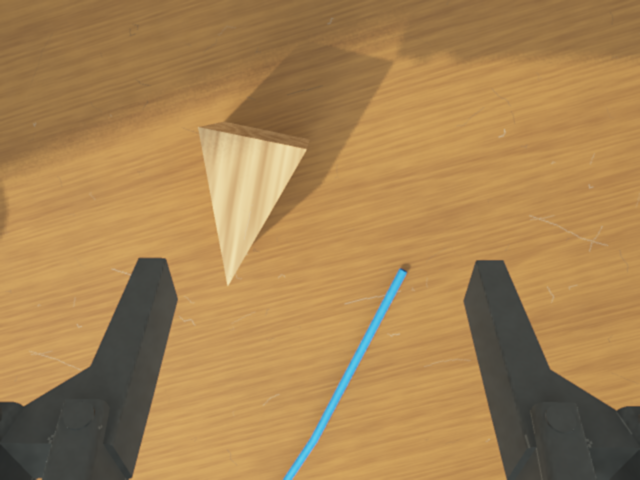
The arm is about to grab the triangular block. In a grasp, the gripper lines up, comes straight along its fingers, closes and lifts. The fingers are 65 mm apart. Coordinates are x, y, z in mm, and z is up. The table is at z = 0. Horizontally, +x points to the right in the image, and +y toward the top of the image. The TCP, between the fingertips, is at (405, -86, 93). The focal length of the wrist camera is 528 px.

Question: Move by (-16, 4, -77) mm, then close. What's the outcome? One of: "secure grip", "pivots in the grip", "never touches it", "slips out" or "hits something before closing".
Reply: secure grip

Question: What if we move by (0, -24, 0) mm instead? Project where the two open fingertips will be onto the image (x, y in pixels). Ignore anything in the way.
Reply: (180, 378) and (461, 380)

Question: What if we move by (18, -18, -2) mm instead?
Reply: (259, 349) and (539, 351)

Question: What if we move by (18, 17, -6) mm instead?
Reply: (257, 200) and (550, 202)

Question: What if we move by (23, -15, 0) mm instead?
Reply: (278, 341) and (565, 343)

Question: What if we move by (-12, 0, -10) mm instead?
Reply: (135, 266) and (408, 267)

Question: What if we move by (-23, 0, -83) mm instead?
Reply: (172, 205) and (348, 206)

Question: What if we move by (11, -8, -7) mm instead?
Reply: (230, 300) and (506, 302)
